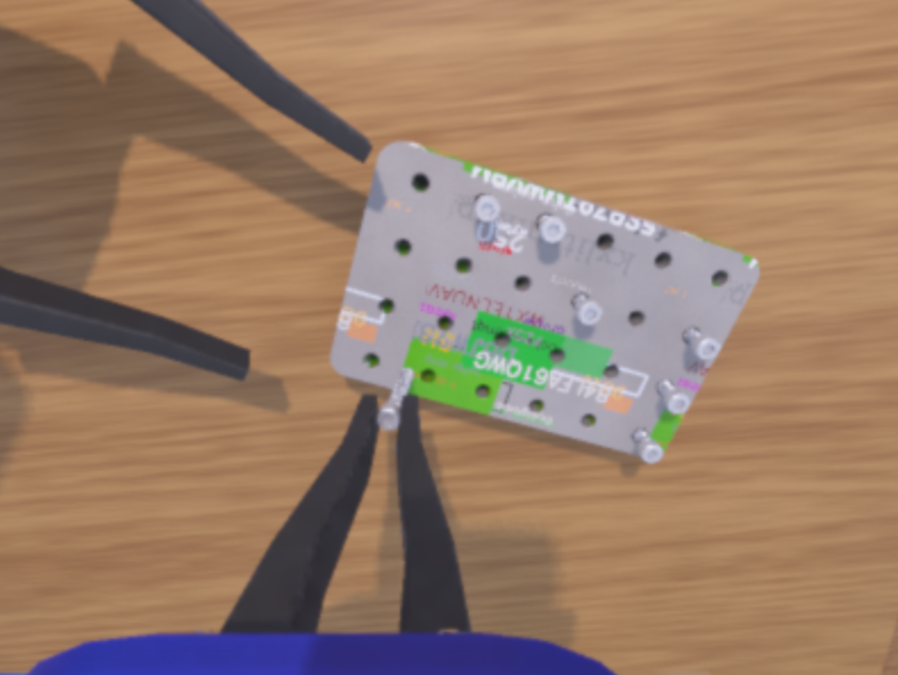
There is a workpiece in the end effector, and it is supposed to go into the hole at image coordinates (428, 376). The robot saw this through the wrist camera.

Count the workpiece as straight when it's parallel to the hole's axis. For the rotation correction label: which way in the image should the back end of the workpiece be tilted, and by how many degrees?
Right, 6.4°

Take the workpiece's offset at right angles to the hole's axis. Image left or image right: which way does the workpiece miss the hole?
Image left

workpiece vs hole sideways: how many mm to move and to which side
8 mm, right

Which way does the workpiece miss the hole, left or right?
left
